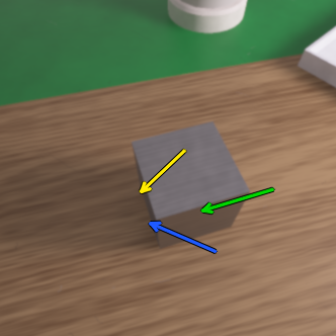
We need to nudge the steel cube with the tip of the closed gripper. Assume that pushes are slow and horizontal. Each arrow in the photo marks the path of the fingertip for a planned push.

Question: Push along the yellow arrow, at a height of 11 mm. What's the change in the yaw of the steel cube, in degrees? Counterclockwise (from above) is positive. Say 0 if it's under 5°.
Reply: 22
